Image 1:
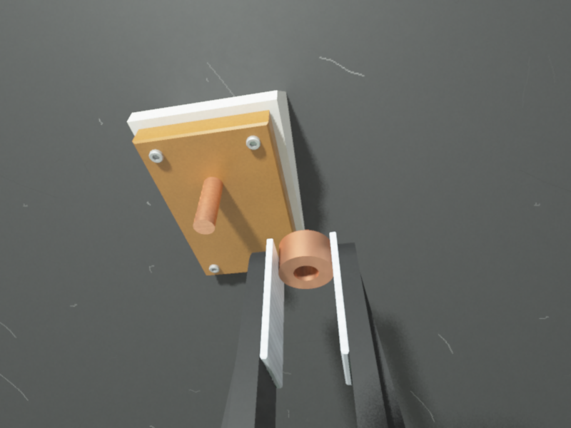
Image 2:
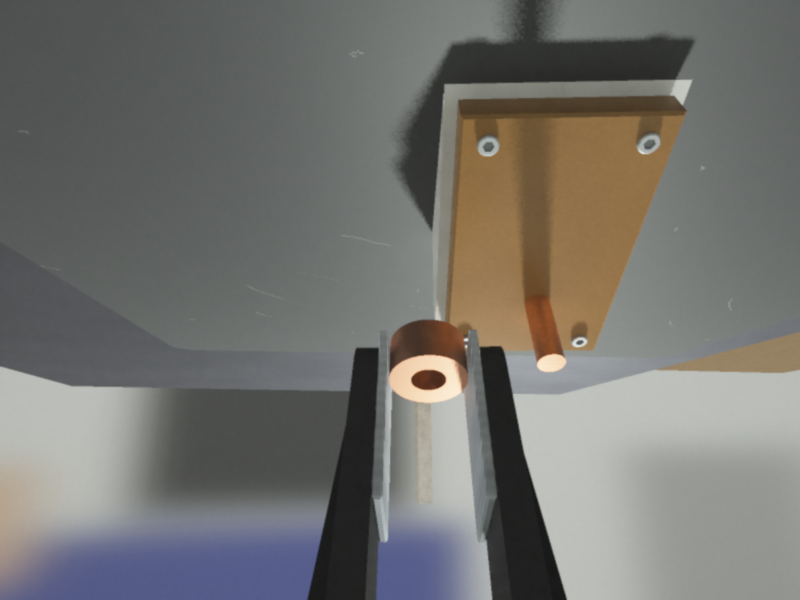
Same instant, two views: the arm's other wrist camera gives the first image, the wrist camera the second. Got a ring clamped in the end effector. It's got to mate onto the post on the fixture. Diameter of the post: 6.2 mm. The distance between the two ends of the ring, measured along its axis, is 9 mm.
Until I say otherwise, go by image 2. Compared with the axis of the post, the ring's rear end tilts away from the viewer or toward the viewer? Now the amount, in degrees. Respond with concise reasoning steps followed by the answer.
Leading end at [427, 343]
10 mm back along its center line: [428, 383]
If it were straight, that would be at [428, 383]
The difference has a component of 0.0 px away from the viewer
At about 3.11 px/mm, that's 0.0 / 3.11 = 0.0 mm
Its rear end leans asin(0.0 / 10) = 0° that way
Answer: 0°
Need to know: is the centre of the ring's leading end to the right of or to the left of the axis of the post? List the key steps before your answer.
Leading end at [427, 343], post at [551, 363]
Gap along the axis ≈ 2.6 mm
Pushed straight on, it lands at [427, 334]
Its miss has a component of 118.9 px to the left
Scale that way ≈ 4.67 px/mm
Offset = 118.9 / 4.67 = 25.5 mm
Answer: left
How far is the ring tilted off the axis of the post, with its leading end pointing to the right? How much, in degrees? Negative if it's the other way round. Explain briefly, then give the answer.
Leading end at [427, 343]
10 mm back along its center line: [428, 383]
If it were straight, that would be at [428, 383]
The difference has a component of 0.0 px to the left
At about 5.12 px/mm, that's 0.0 / 5.12 = 0.0 mm
Its rear end leans asin(0.0 / 10) = 0° that way
Answer: 0
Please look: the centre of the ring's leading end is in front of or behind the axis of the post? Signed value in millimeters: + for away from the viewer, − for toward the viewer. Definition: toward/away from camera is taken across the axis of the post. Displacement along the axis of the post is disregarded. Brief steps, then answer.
Image 2: leading end at [427, 343], post at [551, 363]
Image 1: leading end at [305, 247], post at [203, 227]
Let g be the gap along the axis, d the offset away from image 2's camera, and s the offset to the right in image 2
s ≈ -25.5 mm
In image 2 it looks -8.9 mm out along the axis: 0.81 g + 0.58 d + 0.08 s = -8.9
In image 1 it looks -0.4 mm out along the axis: 0.75 g - 0.52 d + 0.4 s = -0.4
Solving: g = 2.5 mm, d = -15.3 mm
Answer: -15.3
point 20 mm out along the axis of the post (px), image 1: [190, 286]
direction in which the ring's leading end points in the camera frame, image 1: [0.01, -0.72, 0.70]
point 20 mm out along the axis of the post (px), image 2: [571, 444]
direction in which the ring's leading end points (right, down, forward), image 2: [0.01, -0.72, 0.70]
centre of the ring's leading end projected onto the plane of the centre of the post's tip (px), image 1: [305, 240]
